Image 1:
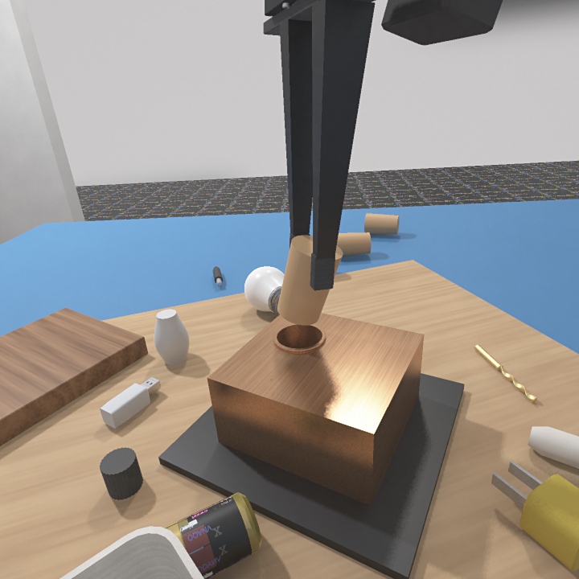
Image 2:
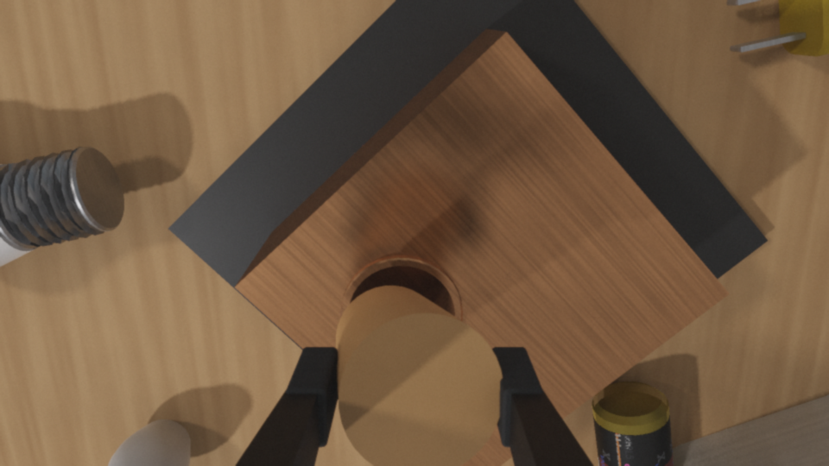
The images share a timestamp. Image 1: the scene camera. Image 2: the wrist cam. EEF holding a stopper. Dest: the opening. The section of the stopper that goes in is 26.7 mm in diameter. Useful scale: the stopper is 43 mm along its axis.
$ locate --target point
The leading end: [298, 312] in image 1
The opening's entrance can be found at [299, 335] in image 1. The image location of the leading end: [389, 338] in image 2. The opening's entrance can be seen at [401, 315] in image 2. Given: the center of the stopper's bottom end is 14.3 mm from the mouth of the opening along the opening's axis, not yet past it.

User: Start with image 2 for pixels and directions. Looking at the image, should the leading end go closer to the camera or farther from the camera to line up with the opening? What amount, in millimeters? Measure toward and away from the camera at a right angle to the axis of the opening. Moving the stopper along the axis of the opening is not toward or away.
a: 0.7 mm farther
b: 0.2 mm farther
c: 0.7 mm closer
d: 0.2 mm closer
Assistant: a
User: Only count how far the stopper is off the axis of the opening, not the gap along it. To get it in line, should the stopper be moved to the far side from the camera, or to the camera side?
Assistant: To the far side from the camera, 0.7 mm.
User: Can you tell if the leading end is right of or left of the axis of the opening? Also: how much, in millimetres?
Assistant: 2.6 mm left
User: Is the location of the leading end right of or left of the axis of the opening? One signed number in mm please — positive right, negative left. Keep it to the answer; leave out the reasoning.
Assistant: -2.6
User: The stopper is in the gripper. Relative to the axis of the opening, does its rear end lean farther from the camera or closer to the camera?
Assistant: closer
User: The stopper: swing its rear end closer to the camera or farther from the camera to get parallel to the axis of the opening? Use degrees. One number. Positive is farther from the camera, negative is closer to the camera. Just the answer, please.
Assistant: 15
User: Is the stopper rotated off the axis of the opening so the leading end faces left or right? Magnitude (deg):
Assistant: 9° left
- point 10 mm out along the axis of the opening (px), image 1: [298, 321]
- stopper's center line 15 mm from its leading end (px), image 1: [304, 290]
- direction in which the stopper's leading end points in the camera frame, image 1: [-0.23, 0.84, 0.49]
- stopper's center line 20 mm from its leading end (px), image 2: [402, 361]
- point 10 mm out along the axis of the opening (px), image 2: [400, 333]
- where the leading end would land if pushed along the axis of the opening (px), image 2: [391, 312]
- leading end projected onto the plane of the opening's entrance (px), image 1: [299, 333]
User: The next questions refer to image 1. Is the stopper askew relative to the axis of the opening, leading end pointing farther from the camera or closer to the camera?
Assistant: farther
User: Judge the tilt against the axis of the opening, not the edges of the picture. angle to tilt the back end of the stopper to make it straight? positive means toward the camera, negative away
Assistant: -6°
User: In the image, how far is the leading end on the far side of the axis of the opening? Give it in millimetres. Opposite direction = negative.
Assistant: 2.7
